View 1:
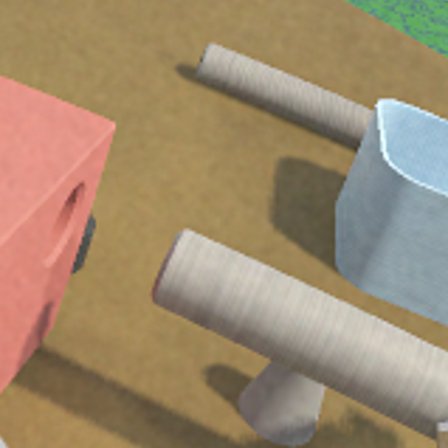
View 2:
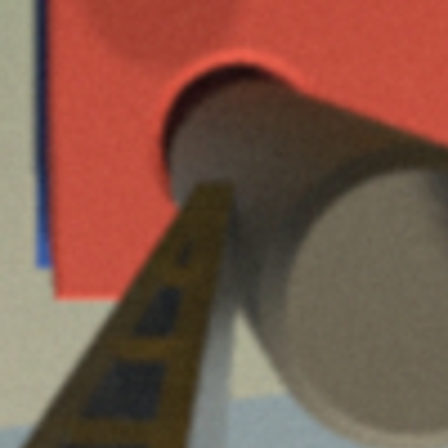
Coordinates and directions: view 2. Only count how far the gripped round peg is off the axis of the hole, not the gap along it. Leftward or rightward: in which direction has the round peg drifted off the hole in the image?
Leftward
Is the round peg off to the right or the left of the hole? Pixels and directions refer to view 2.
It's off to the left.
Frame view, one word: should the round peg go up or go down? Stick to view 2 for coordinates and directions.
up
